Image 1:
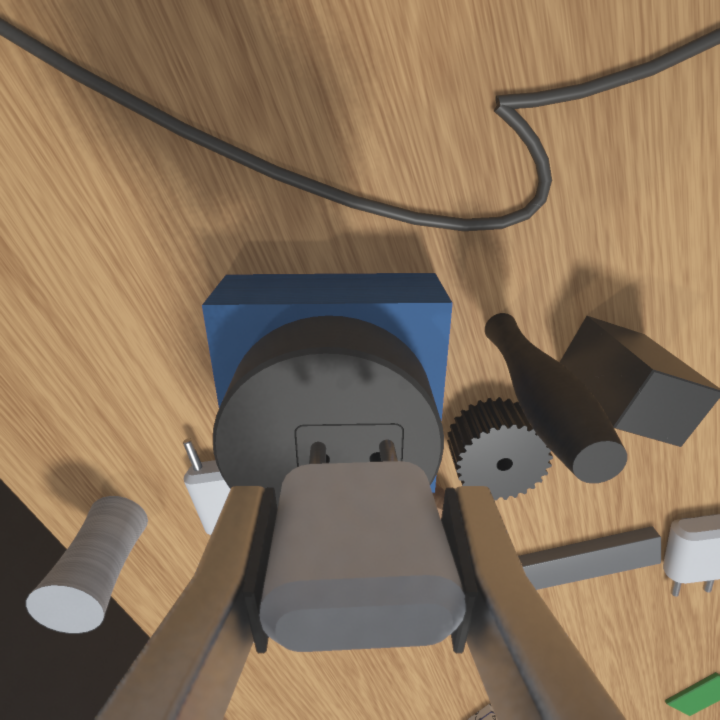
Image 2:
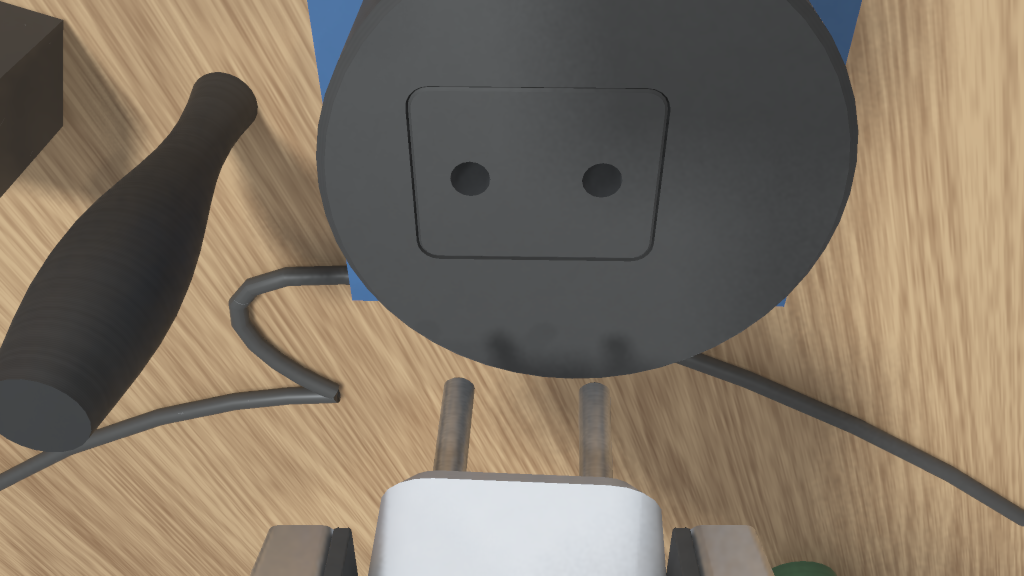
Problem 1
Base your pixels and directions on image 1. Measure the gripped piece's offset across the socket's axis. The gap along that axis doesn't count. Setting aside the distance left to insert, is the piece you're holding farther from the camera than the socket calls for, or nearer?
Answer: Nearer
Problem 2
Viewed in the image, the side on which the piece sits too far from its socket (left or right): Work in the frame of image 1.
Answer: Right
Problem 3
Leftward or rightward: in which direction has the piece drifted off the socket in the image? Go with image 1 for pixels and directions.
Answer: Rightward
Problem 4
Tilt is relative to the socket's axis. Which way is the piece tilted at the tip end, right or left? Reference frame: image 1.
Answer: Left
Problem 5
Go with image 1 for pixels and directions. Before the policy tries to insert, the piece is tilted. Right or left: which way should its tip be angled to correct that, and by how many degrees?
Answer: Right, 1.6 degrees
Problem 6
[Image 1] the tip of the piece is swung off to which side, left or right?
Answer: left
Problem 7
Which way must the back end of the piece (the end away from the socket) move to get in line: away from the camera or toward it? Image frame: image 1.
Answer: Away from the camera
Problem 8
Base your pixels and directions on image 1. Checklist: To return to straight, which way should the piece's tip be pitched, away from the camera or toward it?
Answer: The tip should be pitched 6.8° toward the camera.
